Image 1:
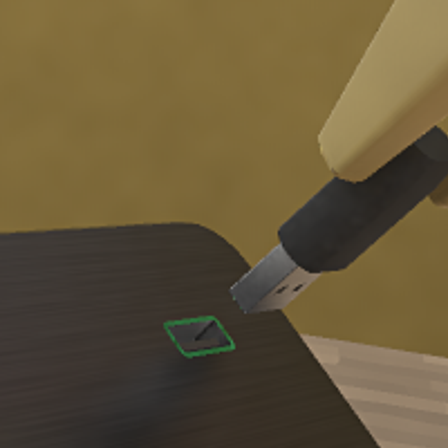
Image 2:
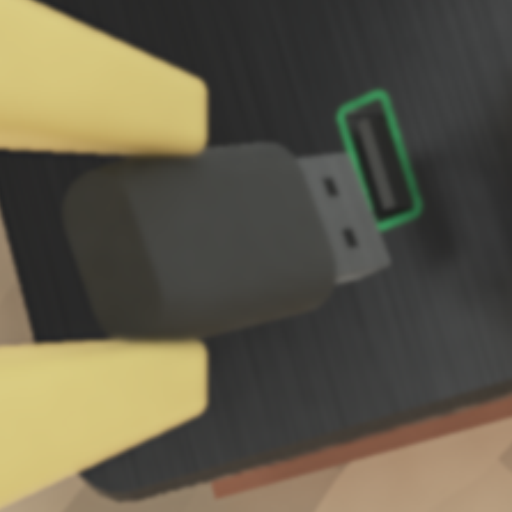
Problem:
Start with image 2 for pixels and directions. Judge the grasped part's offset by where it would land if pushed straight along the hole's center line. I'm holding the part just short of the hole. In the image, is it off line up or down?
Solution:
down
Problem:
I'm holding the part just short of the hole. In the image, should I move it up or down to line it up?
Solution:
up
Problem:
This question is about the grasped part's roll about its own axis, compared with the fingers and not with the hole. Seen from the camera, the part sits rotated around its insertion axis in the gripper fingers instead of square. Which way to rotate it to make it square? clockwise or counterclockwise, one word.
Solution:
clockwise
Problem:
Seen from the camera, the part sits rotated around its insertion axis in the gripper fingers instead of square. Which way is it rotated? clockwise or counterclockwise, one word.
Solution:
counterclockwise
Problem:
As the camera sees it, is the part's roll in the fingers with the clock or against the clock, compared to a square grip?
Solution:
against the clock
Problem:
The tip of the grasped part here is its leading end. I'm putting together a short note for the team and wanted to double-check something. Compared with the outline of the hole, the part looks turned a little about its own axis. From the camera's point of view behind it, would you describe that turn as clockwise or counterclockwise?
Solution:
Counterclockwise
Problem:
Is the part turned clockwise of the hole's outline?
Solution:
No.
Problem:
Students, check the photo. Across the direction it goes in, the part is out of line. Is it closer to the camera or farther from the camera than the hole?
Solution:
Closer
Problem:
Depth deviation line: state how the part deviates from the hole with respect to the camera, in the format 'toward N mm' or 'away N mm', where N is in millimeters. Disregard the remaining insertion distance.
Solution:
toward 2 mm
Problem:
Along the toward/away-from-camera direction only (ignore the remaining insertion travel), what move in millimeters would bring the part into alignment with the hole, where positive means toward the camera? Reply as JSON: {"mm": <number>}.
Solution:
{"mm": -2}
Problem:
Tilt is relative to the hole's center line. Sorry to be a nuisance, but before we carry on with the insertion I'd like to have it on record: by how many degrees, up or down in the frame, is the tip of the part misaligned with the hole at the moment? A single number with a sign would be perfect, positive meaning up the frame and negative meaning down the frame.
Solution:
+4°
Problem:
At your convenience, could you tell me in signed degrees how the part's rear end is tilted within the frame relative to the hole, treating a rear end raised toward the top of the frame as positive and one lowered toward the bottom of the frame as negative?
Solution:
-4°
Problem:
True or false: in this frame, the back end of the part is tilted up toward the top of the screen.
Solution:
False
